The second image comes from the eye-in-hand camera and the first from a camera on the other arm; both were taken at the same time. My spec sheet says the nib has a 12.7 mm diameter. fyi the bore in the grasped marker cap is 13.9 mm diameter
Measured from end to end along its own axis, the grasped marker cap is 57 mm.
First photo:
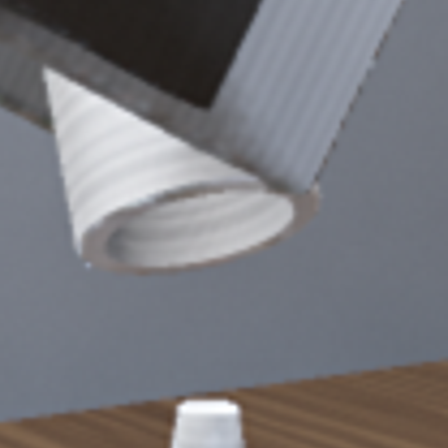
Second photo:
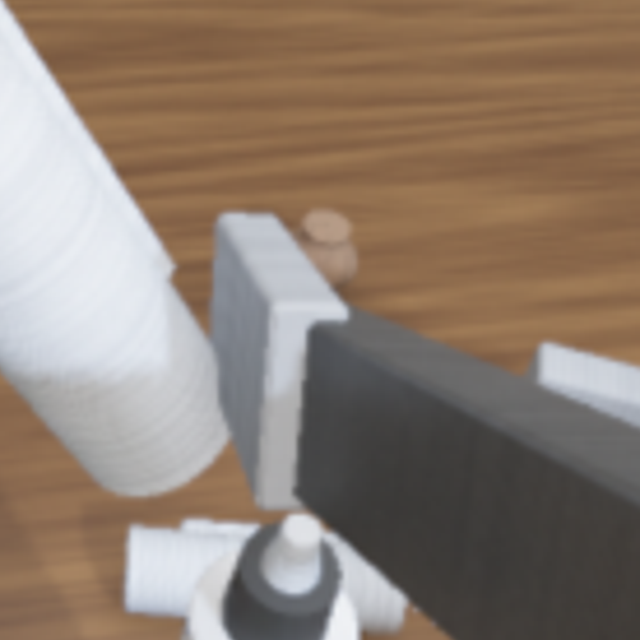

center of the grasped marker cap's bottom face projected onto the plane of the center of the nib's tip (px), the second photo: (150, 473)
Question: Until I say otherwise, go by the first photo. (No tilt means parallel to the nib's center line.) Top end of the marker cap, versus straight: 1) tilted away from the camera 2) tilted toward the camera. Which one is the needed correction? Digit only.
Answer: 2
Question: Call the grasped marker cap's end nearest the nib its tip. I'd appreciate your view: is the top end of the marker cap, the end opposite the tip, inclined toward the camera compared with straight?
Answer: No
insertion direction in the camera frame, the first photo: [0.02, 0.96, 0.26]
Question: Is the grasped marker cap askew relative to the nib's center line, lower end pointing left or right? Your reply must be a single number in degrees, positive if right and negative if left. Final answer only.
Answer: +12
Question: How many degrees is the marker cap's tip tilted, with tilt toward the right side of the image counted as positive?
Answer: 12°
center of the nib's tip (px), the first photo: (208, 408)
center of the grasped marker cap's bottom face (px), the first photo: (199, 230)
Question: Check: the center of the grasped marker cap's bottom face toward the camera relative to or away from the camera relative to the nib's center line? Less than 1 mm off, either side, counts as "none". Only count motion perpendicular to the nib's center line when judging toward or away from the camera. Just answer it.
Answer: away
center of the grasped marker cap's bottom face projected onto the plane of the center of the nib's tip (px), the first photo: (196, 356)
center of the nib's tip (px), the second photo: (302, 530)
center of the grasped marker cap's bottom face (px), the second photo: (158, 421)
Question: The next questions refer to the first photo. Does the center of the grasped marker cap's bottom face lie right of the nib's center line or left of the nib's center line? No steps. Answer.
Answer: left
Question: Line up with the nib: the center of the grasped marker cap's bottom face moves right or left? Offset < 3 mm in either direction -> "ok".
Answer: ok
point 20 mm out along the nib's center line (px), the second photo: (340, 414)
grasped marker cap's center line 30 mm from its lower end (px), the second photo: (14, 233)
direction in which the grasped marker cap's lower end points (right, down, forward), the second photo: [0.48, 0.64, 0.60]
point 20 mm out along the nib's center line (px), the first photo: (214, 101)
